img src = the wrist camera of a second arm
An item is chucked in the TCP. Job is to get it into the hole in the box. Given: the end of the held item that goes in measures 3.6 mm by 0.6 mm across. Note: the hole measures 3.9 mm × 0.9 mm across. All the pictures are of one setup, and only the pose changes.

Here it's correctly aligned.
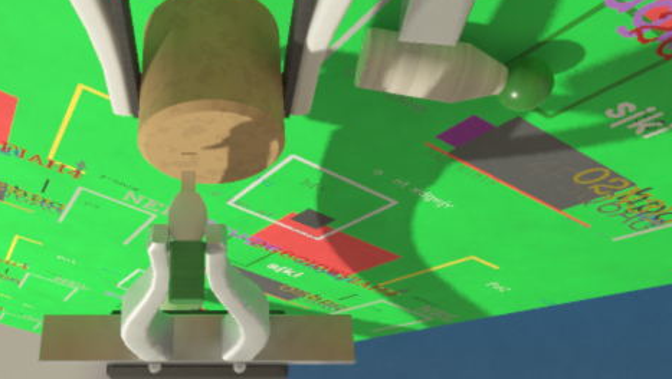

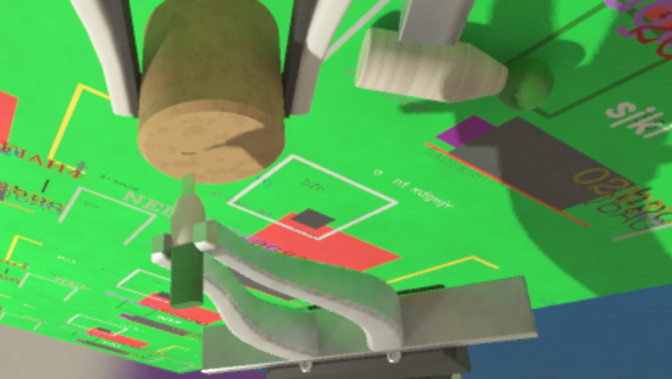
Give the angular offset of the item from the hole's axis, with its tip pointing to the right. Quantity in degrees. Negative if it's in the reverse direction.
0
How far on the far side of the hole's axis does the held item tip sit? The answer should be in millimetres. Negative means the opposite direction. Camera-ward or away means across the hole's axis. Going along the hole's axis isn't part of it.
0
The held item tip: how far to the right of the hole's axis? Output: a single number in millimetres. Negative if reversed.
0
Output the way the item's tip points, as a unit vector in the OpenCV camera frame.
[0.00, -0.93, 0.37]

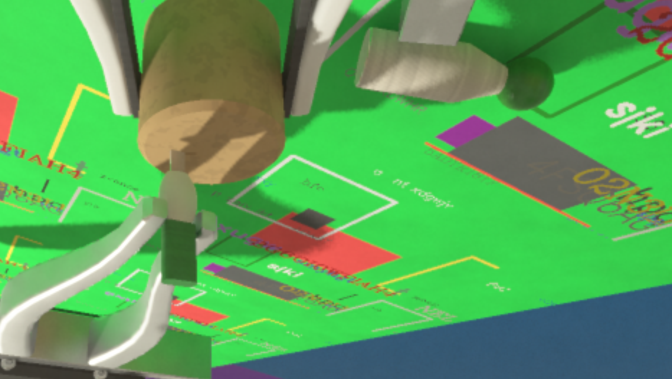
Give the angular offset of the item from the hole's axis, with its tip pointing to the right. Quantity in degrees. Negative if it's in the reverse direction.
-2
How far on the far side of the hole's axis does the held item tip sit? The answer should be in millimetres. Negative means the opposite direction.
-4
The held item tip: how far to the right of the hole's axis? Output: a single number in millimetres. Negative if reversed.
-3
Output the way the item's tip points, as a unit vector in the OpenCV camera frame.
[-0.04, -0.93, 0.37]

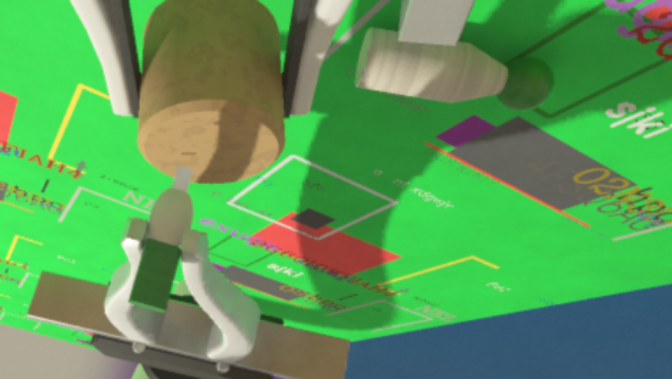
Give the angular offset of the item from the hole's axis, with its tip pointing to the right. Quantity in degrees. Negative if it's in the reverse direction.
13
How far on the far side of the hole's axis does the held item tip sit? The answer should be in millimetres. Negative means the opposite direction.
-9
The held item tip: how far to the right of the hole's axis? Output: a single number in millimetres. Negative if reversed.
-1
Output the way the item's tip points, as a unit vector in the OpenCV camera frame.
[0.23, -0.92, 0.31]

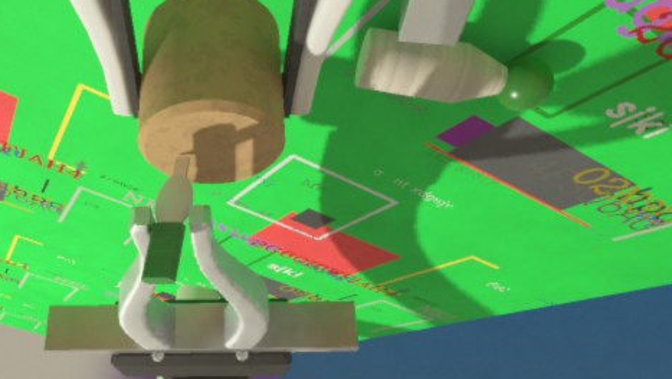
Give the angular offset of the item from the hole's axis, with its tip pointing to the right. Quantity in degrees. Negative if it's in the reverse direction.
9
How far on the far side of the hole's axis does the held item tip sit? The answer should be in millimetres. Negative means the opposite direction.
0
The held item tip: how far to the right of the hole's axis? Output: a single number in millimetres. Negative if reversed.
-1
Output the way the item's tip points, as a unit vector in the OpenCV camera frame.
[0.15, -0.90, 0.40]

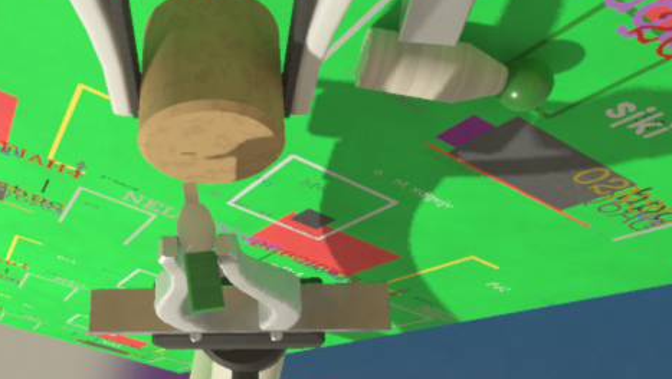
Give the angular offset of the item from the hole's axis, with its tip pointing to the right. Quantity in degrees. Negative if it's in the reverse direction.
-8
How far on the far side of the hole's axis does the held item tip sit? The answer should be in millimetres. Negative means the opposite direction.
5
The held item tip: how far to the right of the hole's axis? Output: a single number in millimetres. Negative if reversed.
0
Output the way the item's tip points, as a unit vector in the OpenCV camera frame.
[-0.14, -0.94, 0.31]

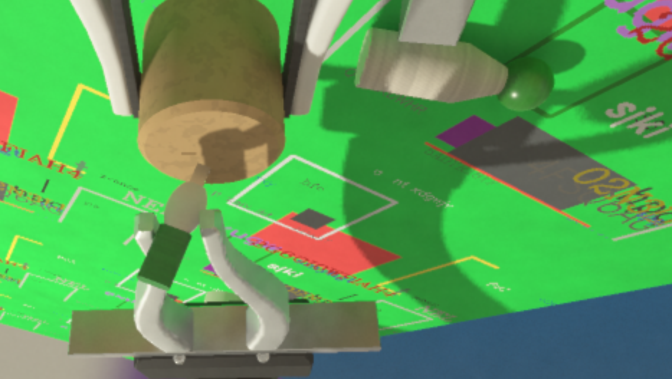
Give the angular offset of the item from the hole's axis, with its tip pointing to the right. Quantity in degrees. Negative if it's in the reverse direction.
20
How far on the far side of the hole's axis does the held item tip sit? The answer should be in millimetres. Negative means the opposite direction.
1
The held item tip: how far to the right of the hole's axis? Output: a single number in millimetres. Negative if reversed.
4
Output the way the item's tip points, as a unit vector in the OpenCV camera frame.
[0.35, -0.86, 0.36]

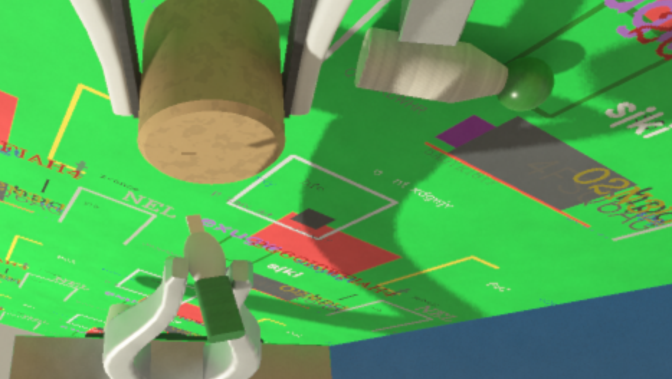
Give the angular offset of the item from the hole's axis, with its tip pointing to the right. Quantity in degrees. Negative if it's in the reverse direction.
-13
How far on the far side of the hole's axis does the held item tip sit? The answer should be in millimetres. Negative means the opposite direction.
3
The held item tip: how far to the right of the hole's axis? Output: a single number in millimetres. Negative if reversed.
1
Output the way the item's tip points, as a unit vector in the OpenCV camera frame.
[-0.24, -0.81, 0.54]
